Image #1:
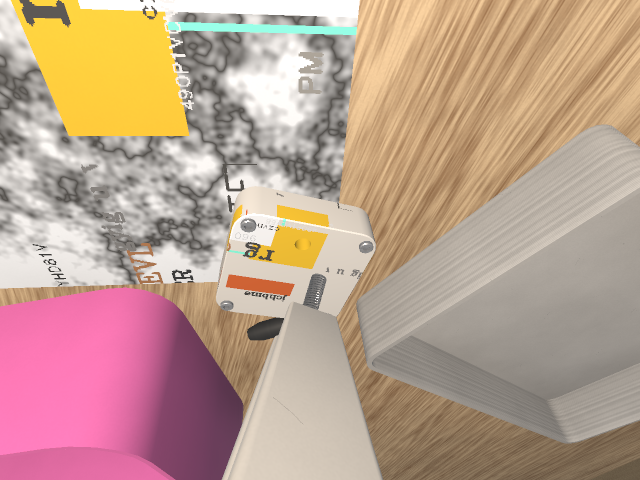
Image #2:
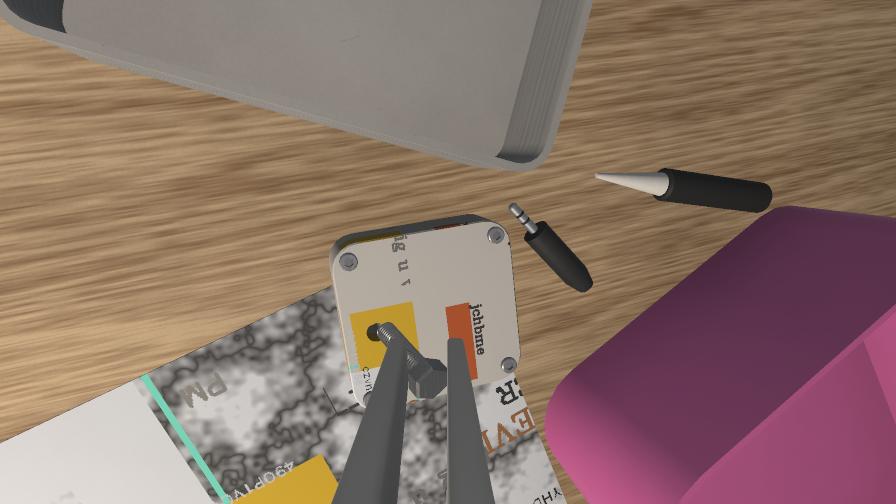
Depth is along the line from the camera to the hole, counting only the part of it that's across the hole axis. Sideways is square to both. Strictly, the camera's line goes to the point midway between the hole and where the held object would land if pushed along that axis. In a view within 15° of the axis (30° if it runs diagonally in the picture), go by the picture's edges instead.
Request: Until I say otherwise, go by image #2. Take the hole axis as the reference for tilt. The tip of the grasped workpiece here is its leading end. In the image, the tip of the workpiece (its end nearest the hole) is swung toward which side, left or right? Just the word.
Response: left
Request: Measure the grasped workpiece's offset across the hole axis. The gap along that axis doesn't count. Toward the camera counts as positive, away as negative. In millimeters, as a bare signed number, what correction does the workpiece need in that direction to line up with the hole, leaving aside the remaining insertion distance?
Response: -5.4
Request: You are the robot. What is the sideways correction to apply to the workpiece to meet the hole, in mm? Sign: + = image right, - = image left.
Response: -2.7 mm
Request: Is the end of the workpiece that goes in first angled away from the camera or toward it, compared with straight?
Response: toward
